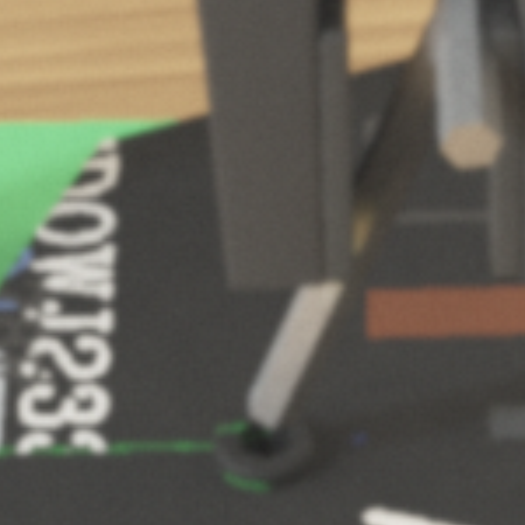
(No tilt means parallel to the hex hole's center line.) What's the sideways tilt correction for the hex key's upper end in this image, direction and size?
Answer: Left, 21°
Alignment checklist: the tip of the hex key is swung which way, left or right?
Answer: left
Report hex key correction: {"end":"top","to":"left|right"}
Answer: {"end":"top","to":"left"}
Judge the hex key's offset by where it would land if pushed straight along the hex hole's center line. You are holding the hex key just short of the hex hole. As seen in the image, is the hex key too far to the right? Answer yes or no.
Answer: Yes
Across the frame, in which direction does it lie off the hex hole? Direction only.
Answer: right
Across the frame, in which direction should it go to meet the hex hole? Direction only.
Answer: left
